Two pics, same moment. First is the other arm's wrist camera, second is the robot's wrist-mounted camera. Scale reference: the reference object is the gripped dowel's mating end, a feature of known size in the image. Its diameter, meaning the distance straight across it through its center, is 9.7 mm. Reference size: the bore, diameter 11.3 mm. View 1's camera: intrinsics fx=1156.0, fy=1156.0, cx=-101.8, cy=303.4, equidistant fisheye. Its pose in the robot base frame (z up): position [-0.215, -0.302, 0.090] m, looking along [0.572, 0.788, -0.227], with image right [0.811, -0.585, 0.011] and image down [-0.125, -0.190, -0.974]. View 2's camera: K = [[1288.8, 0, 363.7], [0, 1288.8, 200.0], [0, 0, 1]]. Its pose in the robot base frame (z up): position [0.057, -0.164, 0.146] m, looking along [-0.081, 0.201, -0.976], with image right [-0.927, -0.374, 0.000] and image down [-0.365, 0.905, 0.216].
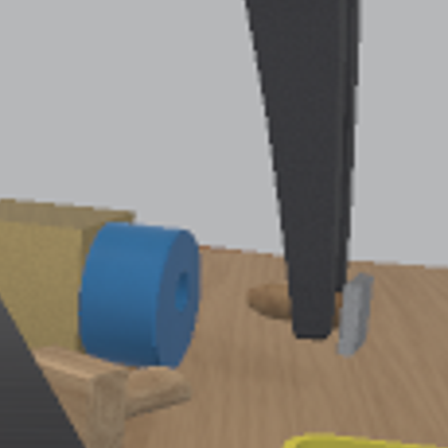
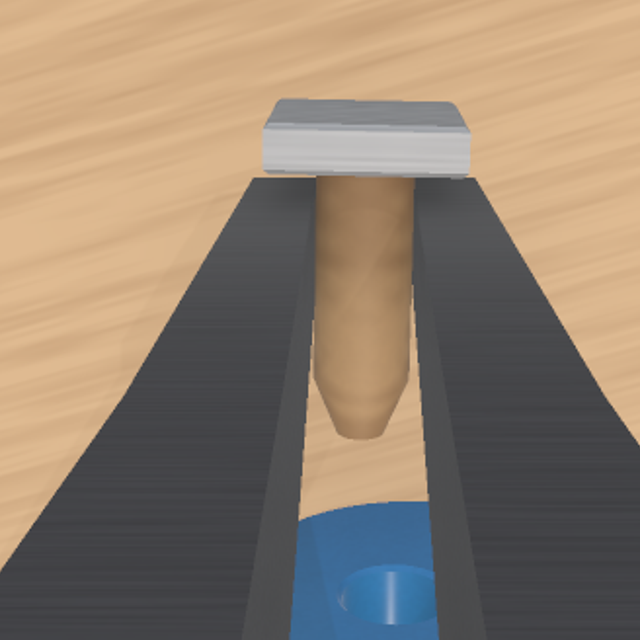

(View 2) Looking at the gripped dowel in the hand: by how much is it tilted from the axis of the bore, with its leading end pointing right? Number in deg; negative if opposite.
-1
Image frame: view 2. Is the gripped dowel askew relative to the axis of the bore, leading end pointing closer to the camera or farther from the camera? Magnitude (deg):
closer, 1 degree
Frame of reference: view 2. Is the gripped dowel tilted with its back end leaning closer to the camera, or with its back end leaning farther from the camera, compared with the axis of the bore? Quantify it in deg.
farther, 1 degree
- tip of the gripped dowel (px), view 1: (249, 297)
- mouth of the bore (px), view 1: (182, 291)
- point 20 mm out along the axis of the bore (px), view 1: (251, 300)
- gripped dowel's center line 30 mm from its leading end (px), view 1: (354, 313)
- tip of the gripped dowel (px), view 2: (360, 430)
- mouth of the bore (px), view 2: (395, 593)
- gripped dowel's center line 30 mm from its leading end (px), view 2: (366, 139)
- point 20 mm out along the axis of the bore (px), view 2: (396, 414)
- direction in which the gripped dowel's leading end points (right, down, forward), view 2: [-0.02, 0.98, 0.20]
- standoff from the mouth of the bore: 18.2 mm
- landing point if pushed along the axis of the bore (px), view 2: (360, 593)
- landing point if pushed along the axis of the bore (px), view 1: (186, 288)
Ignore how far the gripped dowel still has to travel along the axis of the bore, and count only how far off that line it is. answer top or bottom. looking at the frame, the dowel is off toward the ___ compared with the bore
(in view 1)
top
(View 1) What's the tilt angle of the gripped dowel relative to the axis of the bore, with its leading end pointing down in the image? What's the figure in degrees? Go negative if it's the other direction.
-1
